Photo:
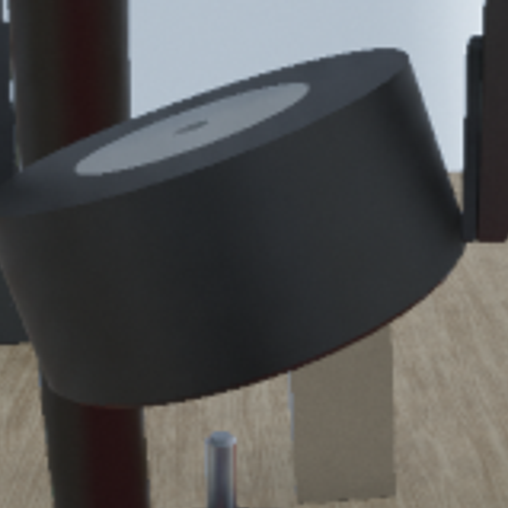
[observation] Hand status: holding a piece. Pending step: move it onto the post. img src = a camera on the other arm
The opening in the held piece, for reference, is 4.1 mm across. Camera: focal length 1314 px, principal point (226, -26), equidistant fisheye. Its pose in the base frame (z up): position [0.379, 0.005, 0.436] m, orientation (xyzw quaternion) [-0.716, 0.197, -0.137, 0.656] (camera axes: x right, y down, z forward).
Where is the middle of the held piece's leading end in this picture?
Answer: (257, 306)
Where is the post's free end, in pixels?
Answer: (220, 435)
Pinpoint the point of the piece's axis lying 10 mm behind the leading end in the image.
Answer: (224, 218)
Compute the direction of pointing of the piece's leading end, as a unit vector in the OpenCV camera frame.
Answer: [0.33, 0.94, 0.05]
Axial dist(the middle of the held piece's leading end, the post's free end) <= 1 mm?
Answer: no
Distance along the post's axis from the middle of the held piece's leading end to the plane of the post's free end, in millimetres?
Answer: 15 mm
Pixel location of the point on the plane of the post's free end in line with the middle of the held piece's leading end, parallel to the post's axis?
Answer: (257, 433)
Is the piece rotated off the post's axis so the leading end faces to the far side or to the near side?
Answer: near side
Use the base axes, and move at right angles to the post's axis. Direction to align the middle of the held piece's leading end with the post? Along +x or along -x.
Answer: -x
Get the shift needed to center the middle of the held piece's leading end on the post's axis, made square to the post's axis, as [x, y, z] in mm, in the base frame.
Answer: [-3.6, 1.5, 0.2]
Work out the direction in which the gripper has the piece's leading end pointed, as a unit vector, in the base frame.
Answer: [0.22, -0.17, -0.96]
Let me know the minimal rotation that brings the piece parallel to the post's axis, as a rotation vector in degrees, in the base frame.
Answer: [11, 16, 0]
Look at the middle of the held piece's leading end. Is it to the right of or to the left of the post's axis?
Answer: right
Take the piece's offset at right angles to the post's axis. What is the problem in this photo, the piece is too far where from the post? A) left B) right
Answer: B
